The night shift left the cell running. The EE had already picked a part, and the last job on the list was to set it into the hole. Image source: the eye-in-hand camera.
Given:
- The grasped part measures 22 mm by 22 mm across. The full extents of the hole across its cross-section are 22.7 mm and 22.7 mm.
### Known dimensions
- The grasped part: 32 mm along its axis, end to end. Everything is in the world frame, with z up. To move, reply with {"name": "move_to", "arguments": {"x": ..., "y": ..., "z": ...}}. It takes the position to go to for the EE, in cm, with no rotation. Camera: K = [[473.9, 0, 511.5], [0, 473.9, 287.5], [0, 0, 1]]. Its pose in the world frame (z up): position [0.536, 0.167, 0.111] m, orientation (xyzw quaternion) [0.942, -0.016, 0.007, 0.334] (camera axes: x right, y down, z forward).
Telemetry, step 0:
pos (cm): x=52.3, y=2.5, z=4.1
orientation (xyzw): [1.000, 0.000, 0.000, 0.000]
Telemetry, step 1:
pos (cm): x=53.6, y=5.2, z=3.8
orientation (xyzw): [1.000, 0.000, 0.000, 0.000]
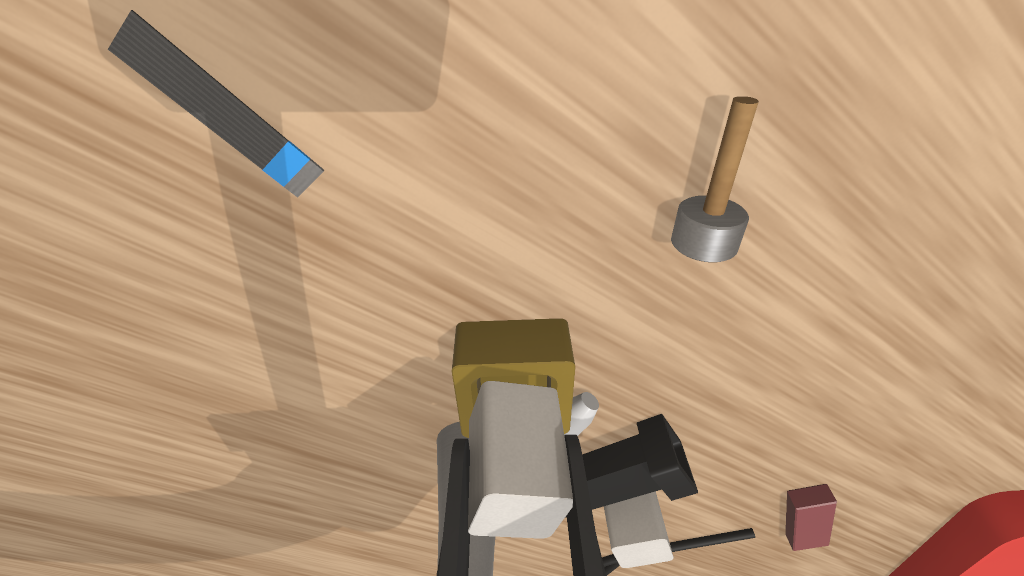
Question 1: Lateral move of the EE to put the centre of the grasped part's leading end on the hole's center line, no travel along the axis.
{"name": "move_to", "arguments": {"x": 53.7, "y": 4.5, "z": 3.8}}
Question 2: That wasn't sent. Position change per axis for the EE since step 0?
x=1.3, y=2.7, z=-0.3
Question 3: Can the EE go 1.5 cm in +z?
{"name": "move_to", "arguments": {"x": 53.6, "y": 5.2, "z": 5.3}}
